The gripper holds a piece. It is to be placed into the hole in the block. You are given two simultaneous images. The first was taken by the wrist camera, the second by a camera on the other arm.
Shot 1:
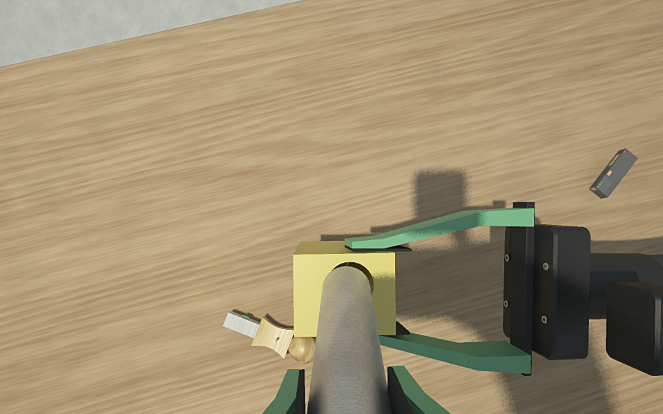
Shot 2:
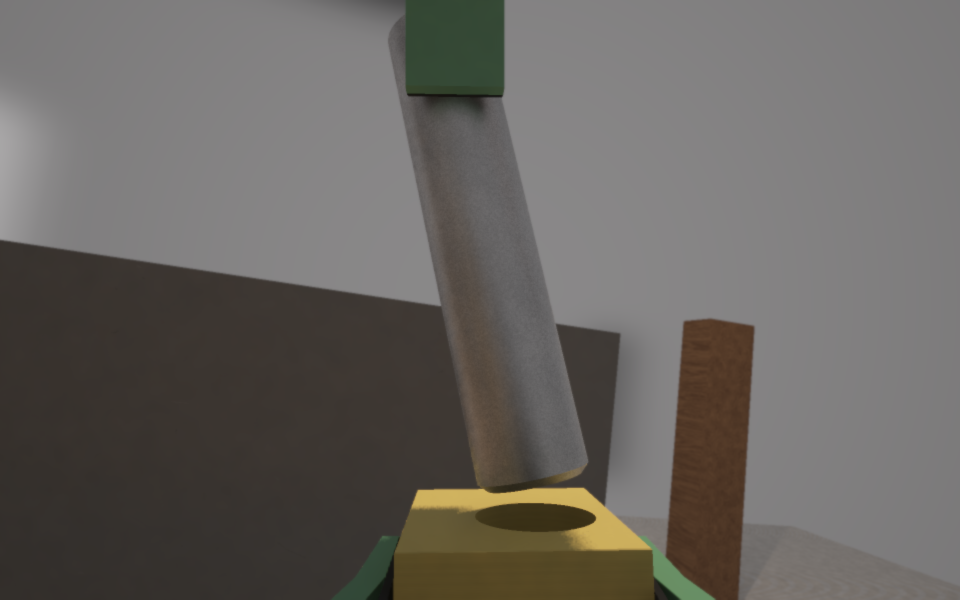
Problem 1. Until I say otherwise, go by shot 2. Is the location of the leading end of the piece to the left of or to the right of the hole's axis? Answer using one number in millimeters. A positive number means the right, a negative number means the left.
0.0
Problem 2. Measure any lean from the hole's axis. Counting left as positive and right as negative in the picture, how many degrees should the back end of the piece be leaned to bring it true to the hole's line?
-11.9°
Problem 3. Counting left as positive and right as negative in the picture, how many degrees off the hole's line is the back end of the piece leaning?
11.9°
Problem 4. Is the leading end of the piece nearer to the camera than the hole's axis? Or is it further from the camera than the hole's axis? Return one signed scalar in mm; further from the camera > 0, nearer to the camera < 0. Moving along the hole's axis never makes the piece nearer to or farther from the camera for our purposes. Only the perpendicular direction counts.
2.8
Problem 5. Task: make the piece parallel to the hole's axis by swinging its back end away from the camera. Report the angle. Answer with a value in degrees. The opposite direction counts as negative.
-2.0
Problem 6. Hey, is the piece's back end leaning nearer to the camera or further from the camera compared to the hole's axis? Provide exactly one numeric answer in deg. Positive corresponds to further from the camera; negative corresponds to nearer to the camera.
2.0
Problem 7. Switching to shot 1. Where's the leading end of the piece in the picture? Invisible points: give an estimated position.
(346, 287)
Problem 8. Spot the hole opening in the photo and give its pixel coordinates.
(350, 285)
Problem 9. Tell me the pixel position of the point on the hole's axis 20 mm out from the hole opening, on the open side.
(352, 292)
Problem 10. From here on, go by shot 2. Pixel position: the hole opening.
(535, 515)
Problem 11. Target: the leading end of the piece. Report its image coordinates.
(534, 480)
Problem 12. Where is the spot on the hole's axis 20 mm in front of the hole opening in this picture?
(533, 429)
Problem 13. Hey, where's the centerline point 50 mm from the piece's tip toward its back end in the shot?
(491, 284)
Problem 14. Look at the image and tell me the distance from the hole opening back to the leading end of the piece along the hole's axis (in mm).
7.6 mm
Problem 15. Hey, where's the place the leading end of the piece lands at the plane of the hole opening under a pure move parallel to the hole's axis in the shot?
(534, 513)
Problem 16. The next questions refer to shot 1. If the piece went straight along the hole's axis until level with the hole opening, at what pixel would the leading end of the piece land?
(345, 285)
